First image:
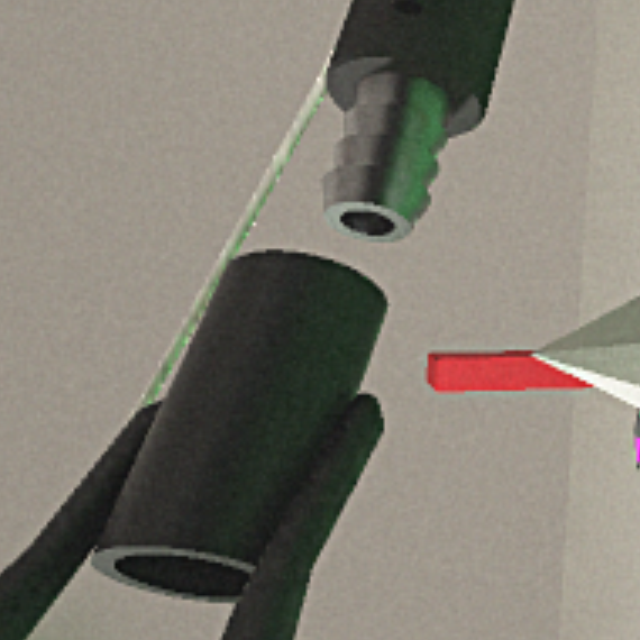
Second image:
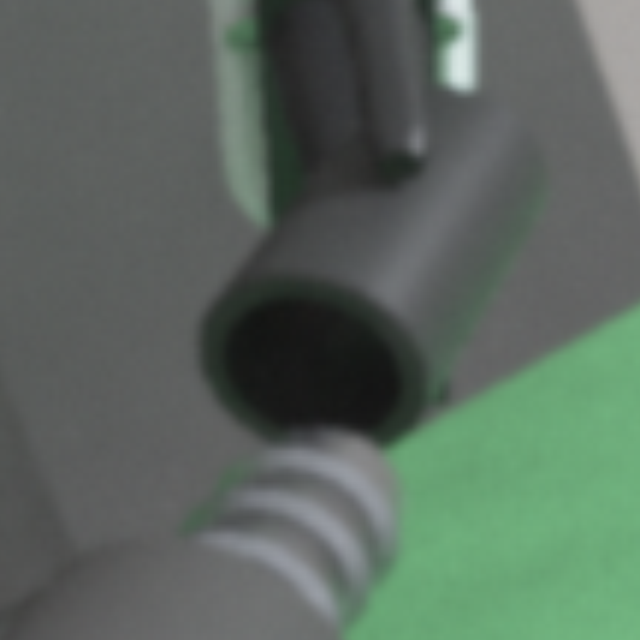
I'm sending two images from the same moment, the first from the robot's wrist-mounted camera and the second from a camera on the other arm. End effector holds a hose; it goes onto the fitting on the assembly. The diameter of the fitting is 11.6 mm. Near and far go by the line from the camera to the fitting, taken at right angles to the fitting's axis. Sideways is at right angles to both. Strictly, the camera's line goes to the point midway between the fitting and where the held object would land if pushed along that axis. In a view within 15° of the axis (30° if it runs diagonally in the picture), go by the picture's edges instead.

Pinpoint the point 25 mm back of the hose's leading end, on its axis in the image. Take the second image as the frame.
(437, 187)
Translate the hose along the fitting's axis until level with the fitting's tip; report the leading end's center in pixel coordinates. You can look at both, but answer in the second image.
(233, 466)
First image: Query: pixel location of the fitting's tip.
(367, 222)
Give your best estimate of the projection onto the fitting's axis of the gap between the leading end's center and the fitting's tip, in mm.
11.2 mm
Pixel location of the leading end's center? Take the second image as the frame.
(312, 370)
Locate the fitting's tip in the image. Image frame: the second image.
(334, 488)
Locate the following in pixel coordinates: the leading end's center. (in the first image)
(308, 288)
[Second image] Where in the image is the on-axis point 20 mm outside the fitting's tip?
(456, 325)
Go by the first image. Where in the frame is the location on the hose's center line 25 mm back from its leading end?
(205, 542)
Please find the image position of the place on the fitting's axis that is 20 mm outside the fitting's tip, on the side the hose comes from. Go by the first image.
(314, 397)
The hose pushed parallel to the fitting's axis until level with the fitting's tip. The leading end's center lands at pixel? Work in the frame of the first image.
(340, 193)
